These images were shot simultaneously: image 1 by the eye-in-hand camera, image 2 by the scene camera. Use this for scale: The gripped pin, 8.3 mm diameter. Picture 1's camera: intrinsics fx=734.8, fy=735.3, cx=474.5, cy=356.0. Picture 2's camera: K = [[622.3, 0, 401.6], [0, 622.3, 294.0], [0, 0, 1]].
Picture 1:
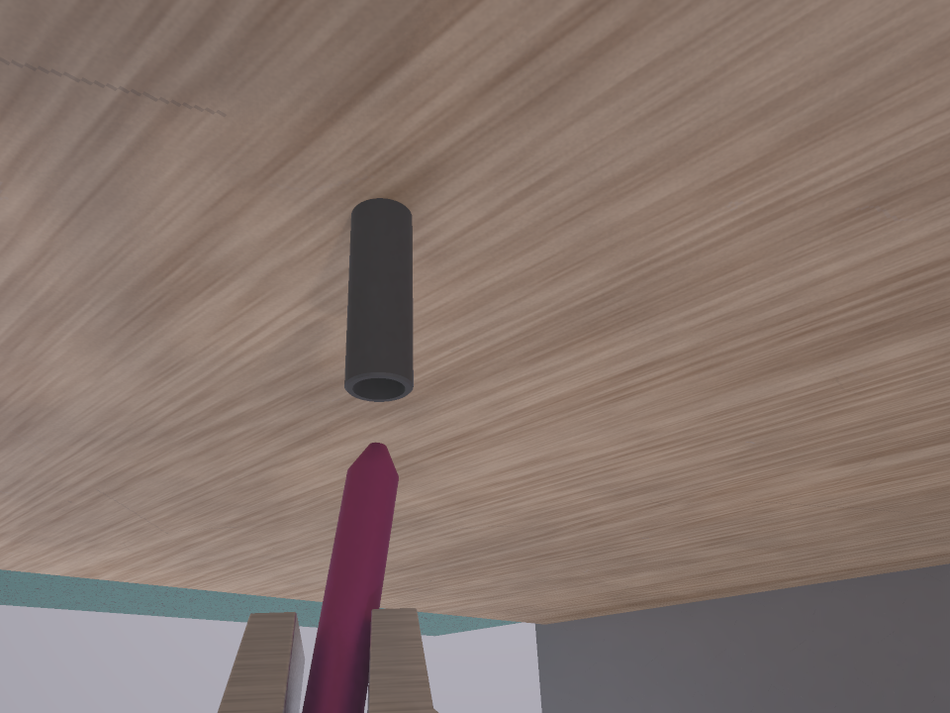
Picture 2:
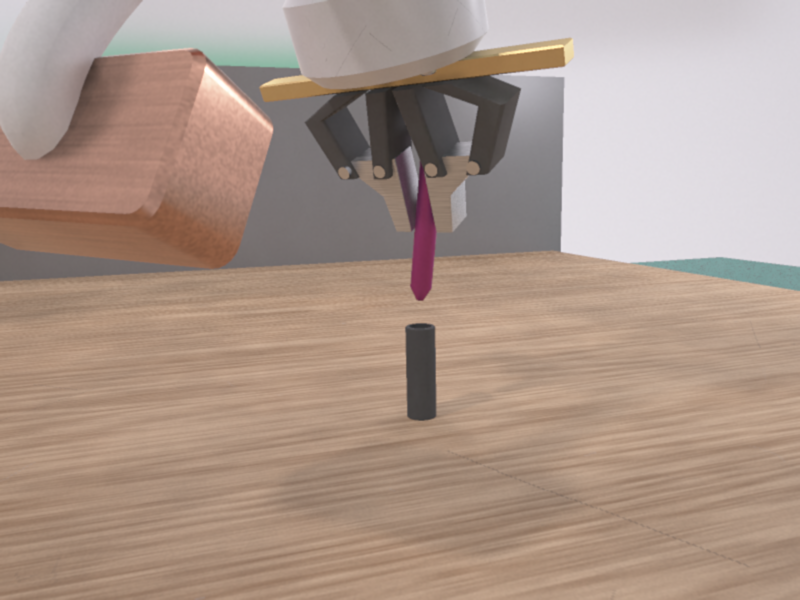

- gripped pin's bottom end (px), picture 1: (378, 446)
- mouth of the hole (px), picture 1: (379, 389)
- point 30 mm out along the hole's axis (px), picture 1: (376, 569)
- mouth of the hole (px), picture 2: (420, 325)
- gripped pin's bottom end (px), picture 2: (419, 299)
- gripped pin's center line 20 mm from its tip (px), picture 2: (424, 248)
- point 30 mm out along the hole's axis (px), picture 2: (418, 248)
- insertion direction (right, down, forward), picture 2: [0.02, 0.99, 0.17]
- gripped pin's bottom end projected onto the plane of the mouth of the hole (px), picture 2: (420, 325)
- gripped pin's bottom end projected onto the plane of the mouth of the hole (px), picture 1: (378, 389)

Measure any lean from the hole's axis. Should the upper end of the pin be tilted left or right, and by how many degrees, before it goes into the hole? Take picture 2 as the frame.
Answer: Left, 5 degrees

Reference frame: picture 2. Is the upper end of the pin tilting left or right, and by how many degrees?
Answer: Right, 5 degrees

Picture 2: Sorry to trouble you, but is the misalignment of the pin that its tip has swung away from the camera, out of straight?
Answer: Yes

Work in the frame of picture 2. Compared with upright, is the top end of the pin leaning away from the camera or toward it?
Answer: toward
